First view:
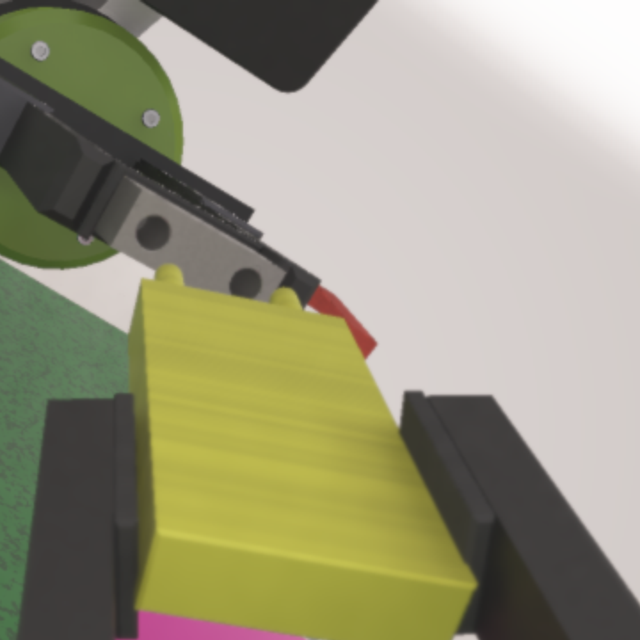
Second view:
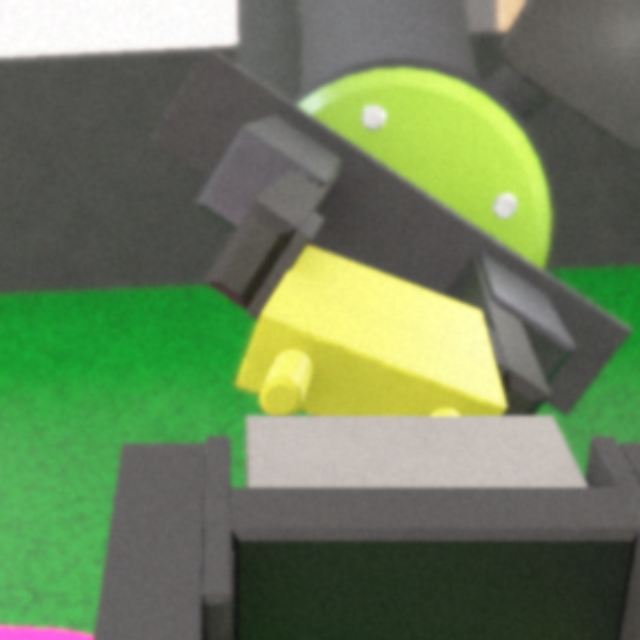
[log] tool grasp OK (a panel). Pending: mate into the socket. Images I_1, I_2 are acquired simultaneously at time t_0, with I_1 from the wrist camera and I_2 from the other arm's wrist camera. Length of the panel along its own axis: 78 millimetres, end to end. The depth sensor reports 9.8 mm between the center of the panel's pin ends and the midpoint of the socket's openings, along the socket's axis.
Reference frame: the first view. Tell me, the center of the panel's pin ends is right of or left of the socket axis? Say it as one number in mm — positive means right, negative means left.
1.1
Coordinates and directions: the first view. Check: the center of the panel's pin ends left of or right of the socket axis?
Right
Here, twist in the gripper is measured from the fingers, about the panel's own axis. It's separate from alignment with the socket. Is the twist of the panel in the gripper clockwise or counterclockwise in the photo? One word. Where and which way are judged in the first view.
clockwise
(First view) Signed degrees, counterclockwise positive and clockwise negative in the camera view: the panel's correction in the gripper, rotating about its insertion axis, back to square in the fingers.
13°
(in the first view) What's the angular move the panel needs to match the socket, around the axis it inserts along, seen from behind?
19 degrees clockwise
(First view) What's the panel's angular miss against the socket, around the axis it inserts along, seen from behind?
19 degrees counterclockwise
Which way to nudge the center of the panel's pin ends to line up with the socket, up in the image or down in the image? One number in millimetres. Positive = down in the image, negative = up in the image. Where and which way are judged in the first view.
-2.0
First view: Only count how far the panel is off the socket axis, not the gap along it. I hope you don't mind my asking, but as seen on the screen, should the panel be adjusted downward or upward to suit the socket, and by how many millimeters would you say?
Upward, 2.0 mm
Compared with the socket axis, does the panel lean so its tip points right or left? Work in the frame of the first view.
Right
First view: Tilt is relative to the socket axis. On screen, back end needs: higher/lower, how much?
Higher, 5°
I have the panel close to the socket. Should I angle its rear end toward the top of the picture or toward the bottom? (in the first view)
Top
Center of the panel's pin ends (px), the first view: (225, 287)
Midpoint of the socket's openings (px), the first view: (200, 259)
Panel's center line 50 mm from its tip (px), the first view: (266, 446)
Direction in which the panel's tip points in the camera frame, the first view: [-0.02, -0.46, 0.89]
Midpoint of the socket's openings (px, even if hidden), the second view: (396, 465)
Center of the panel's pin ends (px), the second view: (364, 431)
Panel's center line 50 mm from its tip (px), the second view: (377, 337)
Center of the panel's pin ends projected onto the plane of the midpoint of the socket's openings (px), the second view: (373, 476)
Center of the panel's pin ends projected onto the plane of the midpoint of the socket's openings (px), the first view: (207, 272)
